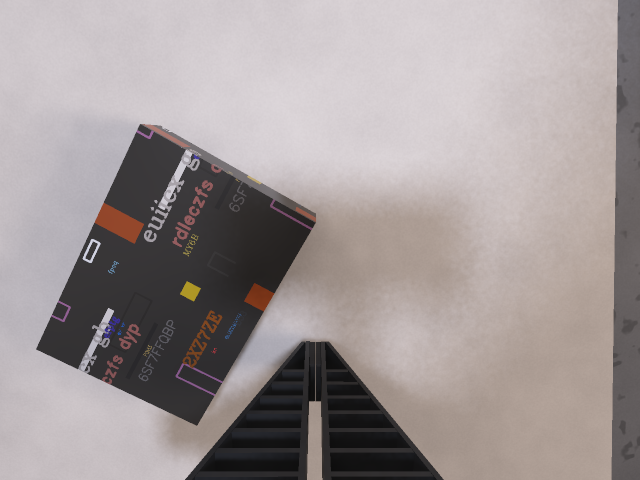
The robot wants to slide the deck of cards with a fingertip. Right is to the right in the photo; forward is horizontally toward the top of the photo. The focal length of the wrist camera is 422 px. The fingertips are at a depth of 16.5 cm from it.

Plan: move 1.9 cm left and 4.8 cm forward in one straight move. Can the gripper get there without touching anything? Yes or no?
No
